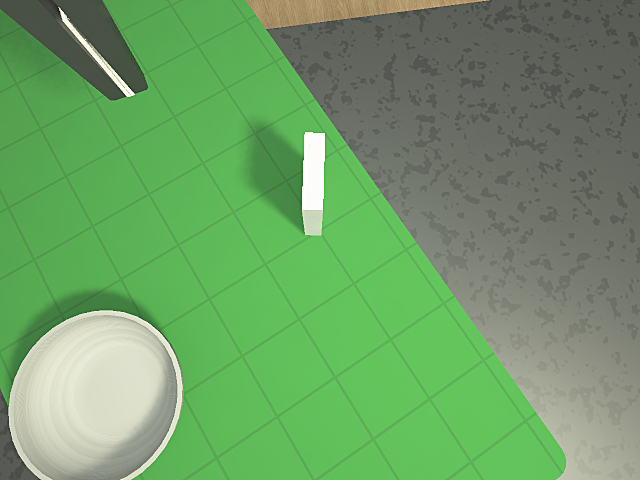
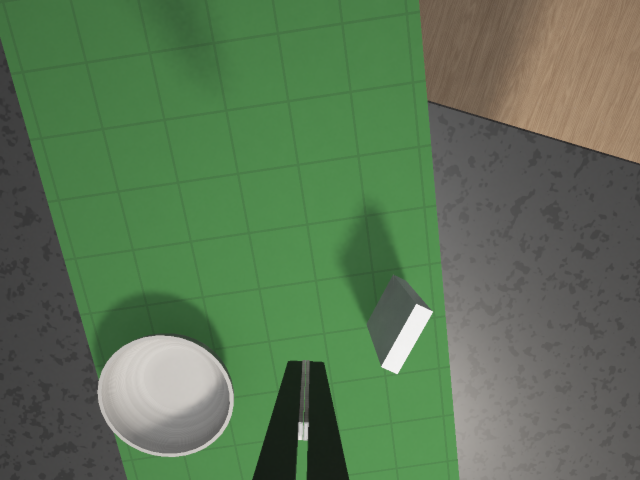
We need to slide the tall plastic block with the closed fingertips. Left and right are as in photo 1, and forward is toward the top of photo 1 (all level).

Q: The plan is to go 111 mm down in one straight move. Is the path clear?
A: Yes
